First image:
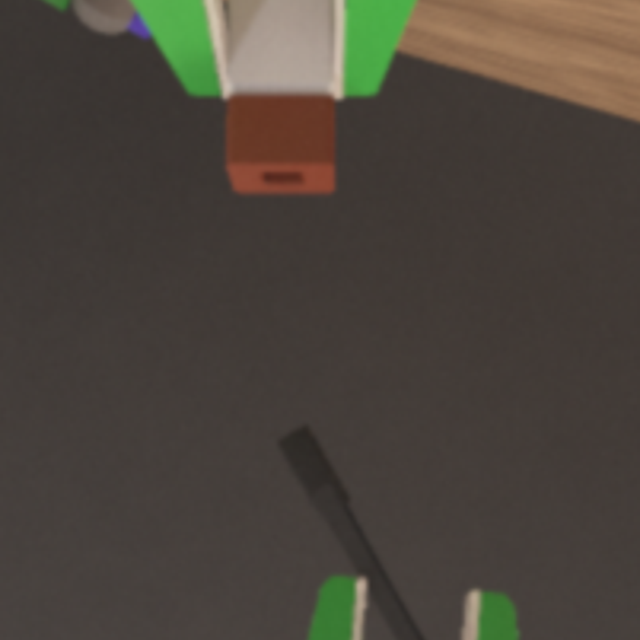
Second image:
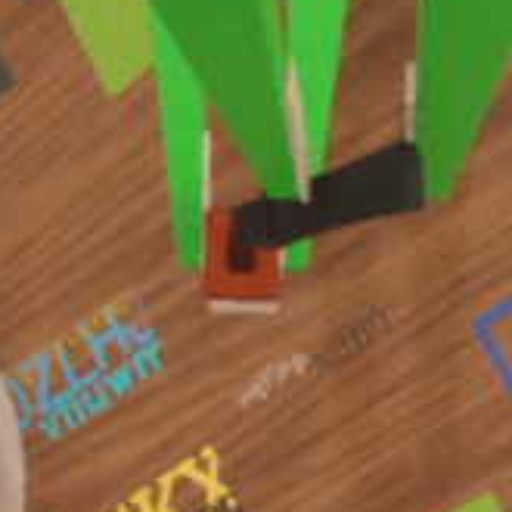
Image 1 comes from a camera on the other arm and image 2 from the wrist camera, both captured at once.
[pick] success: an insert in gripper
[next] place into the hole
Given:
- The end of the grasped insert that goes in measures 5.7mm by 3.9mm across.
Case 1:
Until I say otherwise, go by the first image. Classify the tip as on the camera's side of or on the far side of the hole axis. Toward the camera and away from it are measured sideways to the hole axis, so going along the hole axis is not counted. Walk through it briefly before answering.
Tip at [291, 433], hole at [282, 178]
Gap along the axis ≈ 29.5 mm
Pushed straight in, it lands at [292, 182]
Its miss has a component of 3.2 px away from the camera
Scale that way ≈ 1.98 px/mm
Offset = 3.2 / 1.98 = 1.6 mm
Answer: Far side
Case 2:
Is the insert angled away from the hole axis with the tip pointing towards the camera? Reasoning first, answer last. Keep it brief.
If it were straight, the insert would be seen about 89° from end-on
It's seen about 88° from end-on
Its back end leans 89 - 88 = 1° towards the camera, so its tip points away from the camera
Answer: No
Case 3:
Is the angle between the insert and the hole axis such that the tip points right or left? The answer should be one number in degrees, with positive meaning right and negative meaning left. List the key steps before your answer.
Tip at [291, 433]
20 mm back along its center line: [379, 585]
If it were straight, that would be at [291, 609]
The difference has a component of 87.8 px right
At about 8.77 px/mm, that's 87.8 / 8.77 = 10.0 mm
Its back end leans asin(10.0 / 20) = 30° that way, so its tip points left
Answer: -30
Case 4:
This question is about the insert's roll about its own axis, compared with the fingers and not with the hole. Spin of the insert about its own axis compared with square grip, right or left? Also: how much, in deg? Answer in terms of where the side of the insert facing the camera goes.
5° left
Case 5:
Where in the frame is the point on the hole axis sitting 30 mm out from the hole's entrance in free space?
[281, 437]
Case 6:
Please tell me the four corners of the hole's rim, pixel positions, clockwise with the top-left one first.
[260, 172], [302, 172], [303, 185], [263, 185]
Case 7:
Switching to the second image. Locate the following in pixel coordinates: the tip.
[243, 228]
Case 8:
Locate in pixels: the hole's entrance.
[240, 252]
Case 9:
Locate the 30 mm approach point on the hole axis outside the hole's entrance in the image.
[234, 215]
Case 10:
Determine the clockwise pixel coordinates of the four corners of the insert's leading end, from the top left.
[229, 206], [254, 208], [257, 249], [231, 249]
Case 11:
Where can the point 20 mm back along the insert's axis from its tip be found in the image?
[323, 203]
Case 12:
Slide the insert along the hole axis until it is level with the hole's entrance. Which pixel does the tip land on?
[247, 263]
